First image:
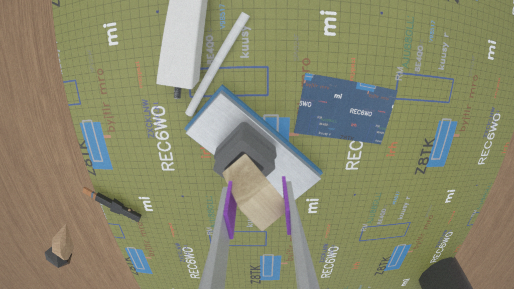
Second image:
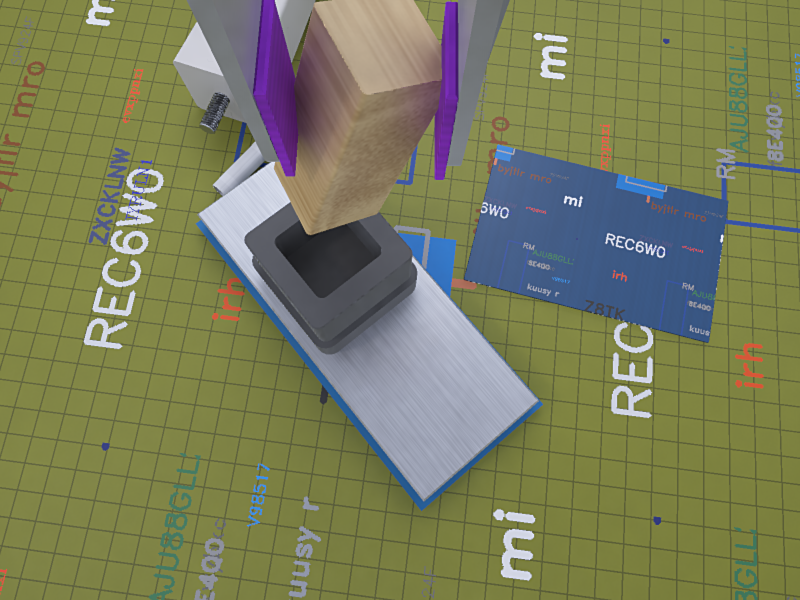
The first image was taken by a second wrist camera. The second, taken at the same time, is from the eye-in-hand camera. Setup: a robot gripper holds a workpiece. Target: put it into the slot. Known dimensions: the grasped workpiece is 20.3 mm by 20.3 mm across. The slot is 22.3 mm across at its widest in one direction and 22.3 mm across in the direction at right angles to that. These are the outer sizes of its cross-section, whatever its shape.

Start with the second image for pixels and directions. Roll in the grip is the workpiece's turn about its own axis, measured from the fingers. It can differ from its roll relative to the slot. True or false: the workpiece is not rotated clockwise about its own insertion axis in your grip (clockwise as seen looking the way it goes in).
True

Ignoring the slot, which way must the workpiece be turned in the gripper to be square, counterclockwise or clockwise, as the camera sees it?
It must be turned clockwise in the gripper.

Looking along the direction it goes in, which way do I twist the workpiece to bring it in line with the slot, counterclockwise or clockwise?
Twist it 11.8° counterclockwise.

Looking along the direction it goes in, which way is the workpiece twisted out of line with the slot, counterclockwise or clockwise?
It's twisted 11.8° clockwise out of line.

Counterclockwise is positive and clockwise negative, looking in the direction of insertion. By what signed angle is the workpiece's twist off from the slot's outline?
-11.8°

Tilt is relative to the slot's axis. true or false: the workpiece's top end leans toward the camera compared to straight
false

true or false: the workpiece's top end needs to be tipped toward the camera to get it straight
true

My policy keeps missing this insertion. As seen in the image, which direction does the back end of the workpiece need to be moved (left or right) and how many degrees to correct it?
Left, 20.2 degrees

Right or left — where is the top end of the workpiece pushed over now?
It is pushed over to the right.

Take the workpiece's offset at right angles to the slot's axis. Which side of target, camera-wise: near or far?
Far.

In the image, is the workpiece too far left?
No
